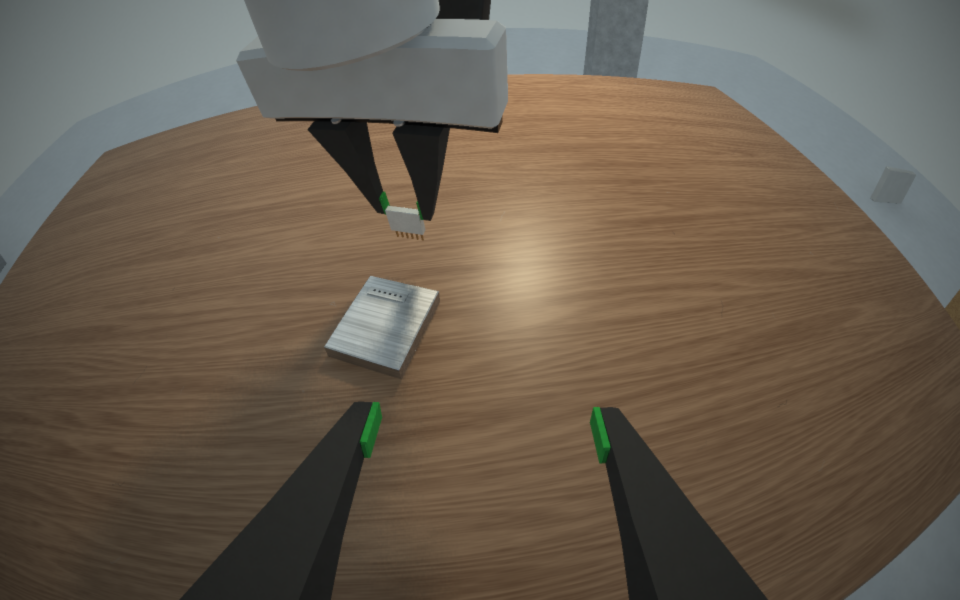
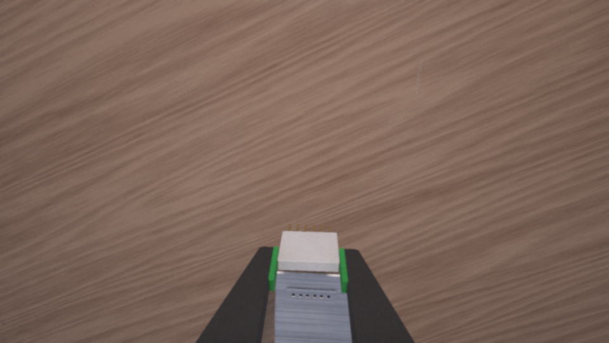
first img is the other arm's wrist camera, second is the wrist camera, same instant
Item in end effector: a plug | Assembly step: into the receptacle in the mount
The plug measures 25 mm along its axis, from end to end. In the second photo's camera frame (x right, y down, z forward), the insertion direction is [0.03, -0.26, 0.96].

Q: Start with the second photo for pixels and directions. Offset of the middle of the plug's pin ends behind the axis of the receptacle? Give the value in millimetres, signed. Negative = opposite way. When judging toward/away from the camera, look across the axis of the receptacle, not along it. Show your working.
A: The second photo: leading end at (310, 225), receptacle at (311, 296)
The first photo: leading end at (410, 238), receptacle at (387, 293)
Let g be the gap along the axis, d the offset away from the second photo's camera, and s the offset to the right in the second photo
s ≈ -0.9 mm
In the second photo it looks -28.2 mm out along the axis: 0.62 g + 0.79 d = -28.2
In the first photo it looks 31.2 mm out along the axis: 0.7 g - 0.6 d - 0.39 s = 31.2
Solving: g = 8.1 mm, d = -42.0 mm
Answer: -42.0
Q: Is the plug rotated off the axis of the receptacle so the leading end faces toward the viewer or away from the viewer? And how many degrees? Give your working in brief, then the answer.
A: If it were straight, the plug would be seen about 26° from end-on
It's seen about 34° from end-on
Its back end leans 34 - 26 = 8° away from the viewer, so its leading end points toward the viewer
Answer: 8 degrees toward
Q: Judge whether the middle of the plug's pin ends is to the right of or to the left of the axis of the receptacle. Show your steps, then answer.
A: Leading end at (310, 225), receptacle at (311, 296)
Gap along the axis ≈ 8.1 mm
Pushed straight in, it lands at (310, 217)
Its miss has a component of 1.8 px to the left
Scale that way ≈ 2.08 px/mm
Offset = 1.8 / 2.08 = 0.9 mm
Answer: left
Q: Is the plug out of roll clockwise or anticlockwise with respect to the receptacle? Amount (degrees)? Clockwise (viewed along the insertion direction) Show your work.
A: Across its leading end, its midline runs from (288, 225) to (331, 226)
Matched to the receptacle, that would run from (288, 224) to (331, 226)
So it's rolled about 2° anticlockwise
Answer: 2 degrees anticlockwise
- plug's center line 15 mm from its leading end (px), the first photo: (406, 221)
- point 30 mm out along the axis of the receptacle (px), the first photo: (378, 255)
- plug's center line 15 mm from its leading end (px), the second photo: (309, 247)
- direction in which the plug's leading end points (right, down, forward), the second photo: [0.04, -0.41, 0.91]
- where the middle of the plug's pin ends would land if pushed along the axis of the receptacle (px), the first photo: (411, 247)
